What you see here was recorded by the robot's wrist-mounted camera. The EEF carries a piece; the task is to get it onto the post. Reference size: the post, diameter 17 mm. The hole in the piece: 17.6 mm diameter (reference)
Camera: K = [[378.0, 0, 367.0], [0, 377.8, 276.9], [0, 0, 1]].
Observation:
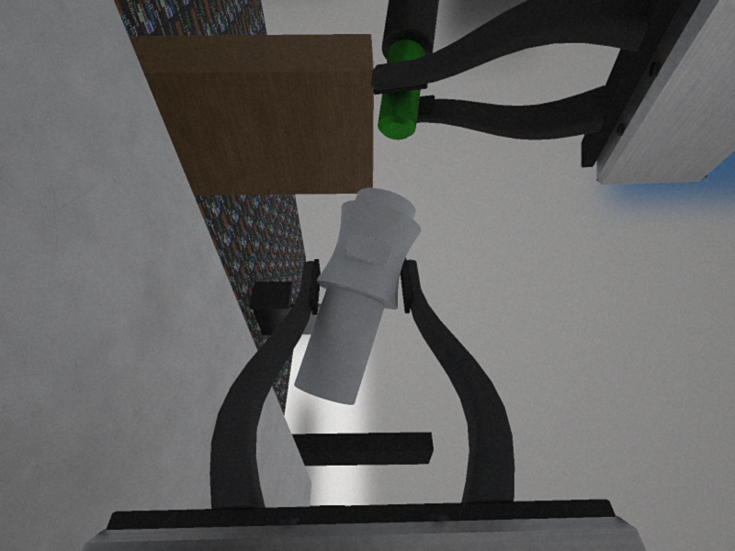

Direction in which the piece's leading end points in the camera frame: [0.30, -0.94, 0.18]
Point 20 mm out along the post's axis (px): (390, 173)
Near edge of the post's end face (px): (397, 122)
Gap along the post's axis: 30.9 mm
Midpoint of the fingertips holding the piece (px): (360, 266)
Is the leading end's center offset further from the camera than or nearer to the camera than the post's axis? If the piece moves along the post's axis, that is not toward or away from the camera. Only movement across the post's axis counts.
Further
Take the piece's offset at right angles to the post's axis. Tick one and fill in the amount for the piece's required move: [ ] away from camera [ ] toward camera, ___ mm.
Toward camera, 6.8 mm
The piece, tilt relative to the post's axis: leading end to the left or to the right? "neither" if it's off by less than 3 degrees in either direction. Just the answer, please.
Right
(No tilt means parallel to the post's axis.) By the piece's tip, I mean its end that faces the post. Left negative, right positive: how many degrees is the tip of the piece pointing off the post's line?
10°
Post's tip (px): (396, 131)
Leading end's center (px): (386, 202)
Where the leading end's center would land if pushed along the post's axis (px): (394, 140)
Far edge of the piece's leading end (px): (385, 213)
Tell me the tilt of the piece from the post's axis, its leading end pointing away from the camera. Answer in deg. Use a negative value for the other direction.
0
